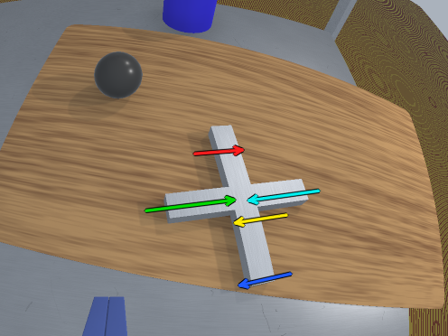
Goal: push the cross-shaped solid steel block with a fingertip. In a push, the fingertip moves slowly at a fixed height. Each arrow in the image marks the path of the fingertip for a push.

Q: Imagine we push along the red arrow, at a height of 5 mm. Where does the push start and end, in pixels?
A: From (194, 153) to (241, 150)

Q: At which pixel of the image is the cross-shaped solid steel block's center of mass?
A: (240, 199)

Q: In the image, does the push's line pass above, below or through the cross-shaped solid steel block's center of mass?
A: Above it

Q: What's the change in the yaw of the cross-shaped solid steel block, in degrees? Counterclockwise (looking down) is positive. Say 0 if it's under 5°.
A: -24
